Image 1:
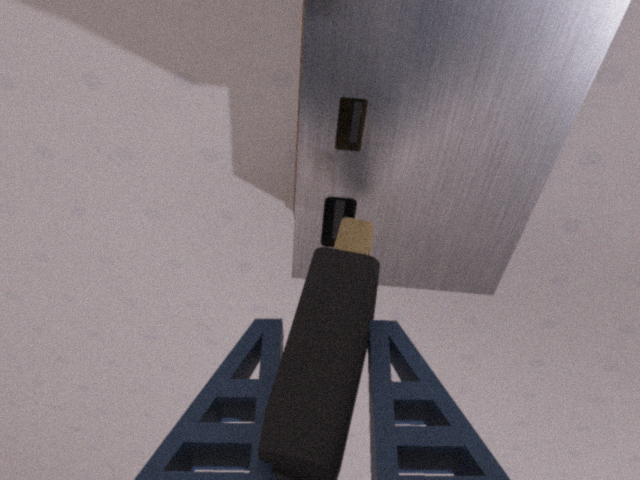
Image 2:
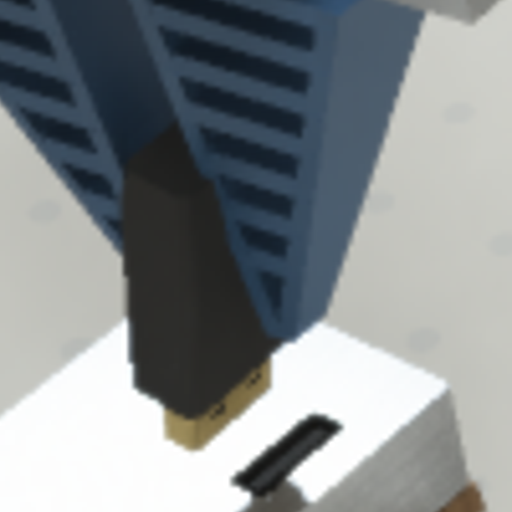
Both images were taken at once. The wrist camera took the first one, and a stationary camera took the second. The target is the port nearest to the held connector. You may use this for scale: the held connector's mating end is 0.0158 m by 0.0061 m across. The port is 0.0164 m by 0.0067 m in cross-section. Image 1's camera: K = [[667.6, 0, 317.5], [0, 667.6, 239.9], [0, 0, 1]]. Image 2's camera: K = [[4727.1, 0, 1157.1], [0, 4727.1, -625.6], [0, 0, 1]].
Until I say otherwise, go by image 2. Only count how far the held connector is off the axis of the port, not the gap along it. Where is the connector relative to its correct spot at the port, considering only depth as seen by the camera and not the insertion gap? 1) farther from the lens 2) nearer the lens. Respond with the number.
2
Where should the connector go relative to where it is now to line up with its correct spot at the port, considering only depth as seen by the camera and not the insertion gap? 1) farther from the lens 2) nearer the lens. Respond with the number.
1
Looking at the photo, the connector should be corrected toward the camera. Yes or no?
No
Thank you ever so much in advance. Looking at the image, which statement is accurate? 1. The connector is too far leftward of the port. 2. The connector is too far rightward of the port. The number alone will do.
1
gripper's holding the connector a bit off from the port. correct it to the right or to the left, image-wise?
to the right
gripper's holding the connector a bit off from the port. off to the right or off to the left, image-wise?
to the left
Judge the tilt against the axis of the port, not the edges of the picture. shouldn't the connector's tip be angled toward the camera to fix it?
yes
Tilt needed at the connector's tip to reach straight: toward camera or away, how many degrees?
Toward, 7°
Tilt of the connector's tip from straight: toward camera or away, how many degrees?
Away, 7°
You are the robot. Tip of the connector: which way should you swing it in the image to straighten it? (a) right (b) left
a
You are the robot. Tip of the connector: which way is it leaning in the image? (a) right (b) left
b
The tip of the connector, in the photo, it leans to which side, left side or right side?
left
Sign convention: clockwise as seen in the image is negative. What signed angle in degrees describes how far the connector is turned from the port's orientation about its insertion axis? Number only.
4
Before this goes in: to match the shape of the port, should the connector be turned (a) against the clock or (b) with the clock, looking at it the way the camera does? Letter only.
b
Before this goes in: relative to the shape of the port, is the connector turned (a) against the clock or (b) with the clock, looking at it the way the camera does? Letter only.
a
